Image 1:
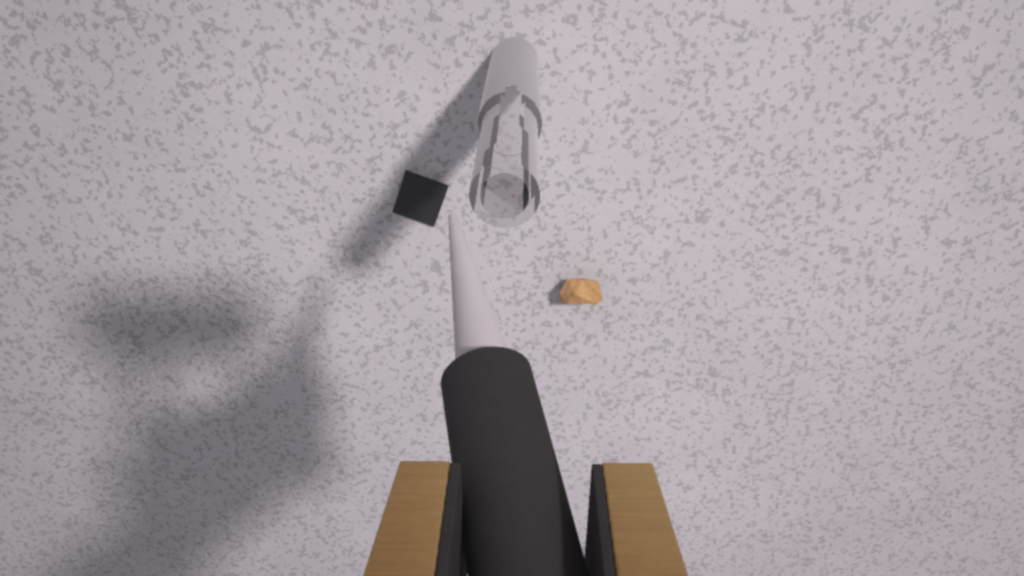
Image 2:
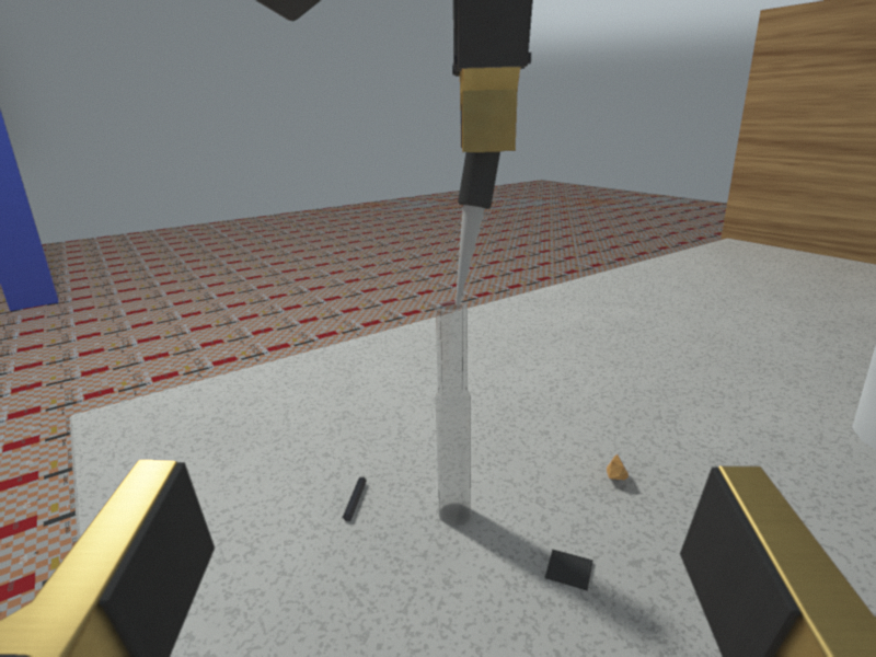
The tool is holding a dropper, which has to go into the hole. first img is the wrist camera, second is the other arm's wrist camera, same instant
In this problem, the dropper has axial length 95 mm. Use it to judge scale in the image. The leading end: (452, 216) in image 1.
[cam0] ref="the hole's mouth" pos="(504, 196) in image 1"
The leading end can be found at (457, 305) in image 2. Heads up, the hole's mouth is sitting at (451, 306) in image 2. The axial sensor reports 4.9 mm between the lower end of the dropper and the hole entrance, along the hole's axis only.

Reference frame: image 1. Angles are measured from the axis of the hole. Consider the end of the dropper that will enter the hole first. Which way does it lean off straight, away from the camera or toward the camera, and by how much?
Toward the camera, 8.4°

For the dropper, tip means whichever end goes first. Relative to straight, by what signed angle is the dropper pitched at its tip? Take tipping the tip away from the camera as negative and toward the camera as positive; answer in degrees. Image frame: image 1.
+8.4°

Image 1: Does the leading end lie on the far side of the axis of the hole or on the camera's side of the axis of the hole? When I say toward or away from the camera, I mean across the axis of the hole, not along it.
Far side

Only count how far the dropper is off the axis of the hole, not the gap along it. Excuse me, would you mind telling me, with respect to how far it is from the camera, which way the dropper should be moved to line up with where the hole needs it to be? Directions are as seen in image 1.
Nearer the camera

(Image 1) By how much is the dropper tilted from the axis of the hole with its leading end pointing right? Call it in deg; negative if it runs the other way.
-13.5

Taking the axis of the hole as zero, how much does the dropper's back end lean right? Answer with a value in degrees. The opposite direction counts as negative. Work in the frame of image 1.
13.5
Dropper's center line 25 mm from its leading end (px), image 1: (467, 287)
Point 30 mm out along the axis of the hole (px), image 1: (500, 257)
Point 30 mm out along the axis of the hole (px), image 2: (450, 250)
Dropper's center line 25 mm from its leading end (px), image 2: (465, 255)
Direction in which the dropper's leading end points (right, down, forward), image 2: [-0.16, 0.97, 0.17]
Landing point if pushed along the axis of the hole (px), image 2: (457, 314)
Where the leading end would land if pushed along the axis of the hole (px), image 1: (454, 207)

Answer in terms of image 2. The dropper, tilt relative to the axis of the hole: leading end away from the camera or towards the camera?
Towards

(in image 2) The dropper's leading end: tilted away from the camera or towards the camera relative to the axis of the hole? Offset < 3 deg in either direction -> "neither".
Towards
